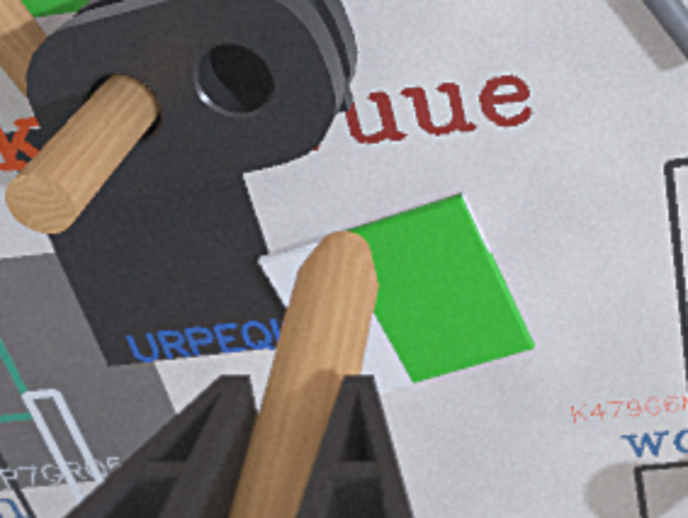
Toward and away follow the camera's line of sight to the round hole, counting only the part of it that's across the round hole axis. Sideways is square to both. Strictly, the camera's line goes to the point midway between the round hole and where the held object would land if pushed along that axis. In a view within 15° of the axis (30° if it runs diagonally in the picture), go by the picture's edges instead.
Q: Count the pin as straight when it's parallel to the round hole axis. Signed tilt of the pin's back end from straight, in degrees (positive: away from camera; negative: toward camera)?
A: +9°
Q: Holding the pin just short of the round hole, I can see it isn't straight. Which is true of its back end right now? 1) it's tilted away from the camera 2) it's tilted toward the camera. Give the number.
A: 1
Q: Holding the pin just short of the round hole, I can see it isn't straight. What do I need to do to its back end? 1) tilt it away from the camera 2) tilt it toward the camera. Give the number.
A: 2
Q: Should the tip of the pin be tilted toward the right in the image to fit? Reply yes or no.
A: yes
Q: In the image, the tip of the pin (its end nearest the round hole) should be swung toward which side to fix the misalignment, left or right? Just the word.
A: right
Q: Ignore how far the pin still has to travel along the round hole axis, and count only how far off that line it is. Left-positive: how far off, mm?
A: -23 mm
